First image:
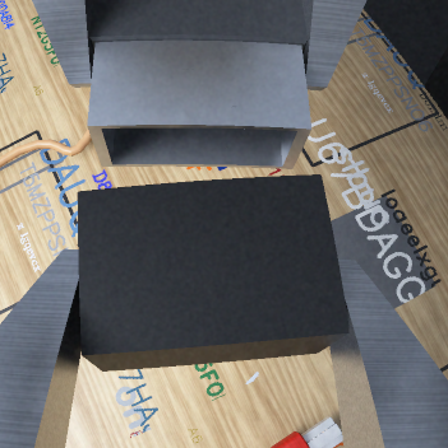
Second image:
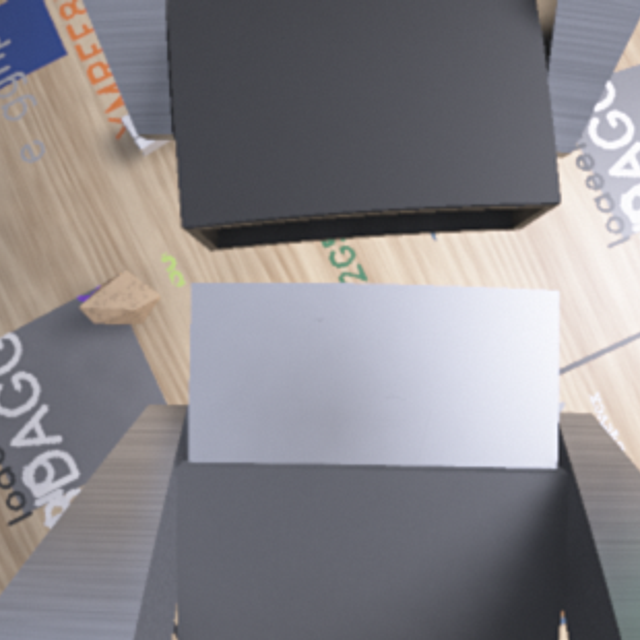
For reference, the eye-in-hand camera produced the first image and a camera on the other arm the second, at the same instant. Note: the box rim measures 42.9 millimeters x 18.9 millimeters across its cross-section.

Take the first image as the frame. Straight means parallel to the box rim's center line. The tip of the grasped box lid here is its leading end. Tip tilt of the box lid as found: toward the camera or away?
As found, the tip is tilted 5° away from the camera.

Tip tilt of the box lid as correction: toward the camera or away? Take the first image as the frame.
As correction, the tip should be tilted 5° toward the camera.

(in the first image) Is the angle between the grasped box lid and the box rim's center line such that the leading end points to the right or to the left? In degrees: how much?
5° left

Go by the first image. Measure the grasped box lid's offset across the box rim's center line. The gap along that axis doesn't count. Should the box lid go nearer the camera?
Yes

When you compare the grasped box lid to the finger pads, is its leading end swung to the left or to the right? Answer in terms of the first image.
left
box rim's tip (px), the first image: (198, 147)
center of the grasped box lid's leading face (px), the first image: (199, 205)
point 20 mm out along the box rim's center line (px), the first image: (199, 239)
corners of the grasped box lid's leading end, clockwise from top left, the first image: (77, 190), (321, 173), (297, 220), (96, 235)
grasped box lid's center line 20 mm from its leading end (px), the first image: (209, 297)
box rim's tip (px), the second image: (373, 296)
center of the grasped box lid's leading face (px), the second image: (369, 226)
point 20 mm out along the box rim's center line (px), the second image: (374, 146)
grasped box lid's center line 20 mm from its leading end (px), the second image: (357, 87)
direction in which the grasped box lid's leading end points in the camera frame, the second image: [0.08, 0.98, 0.17]
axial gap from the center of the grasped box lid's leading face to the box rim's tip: 10.6 mm
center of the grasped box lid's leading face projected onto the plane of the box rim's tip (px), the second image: (369, 303)
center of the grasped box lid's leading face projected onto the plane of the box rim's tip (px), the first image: (199, 160)
